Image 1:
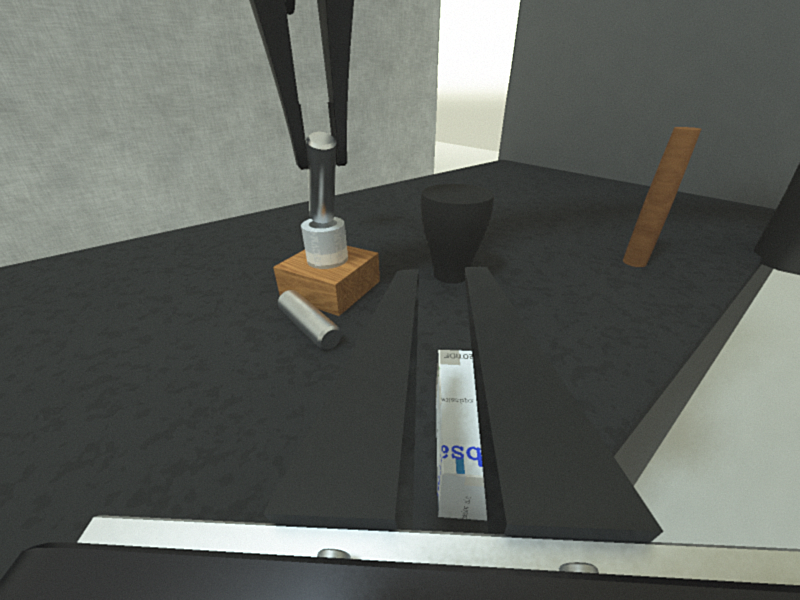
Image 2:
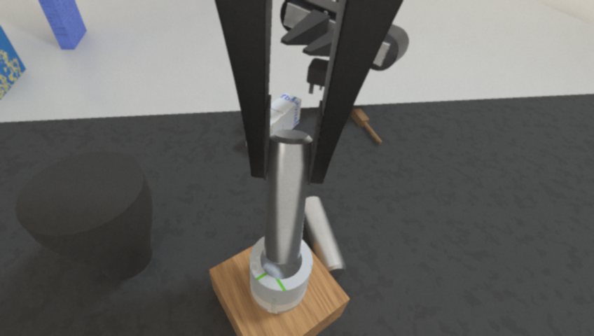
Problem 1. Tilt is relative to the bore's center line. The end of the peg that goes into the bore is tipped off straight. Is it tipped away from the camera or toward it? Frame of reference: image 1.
away
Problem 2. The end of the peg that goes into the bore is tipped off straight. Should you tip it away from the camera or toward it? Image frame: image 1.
toward
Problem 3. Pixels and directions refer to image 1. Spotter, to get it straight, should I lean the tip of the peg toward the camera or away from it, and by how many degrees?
Toward the camera, 23°
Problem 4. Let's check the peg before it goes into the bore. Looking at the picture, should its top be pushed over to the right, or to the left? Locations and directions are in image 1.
Left
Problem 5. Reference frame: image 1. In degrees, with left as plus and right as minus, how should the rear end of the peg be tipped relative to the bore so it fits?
+5°
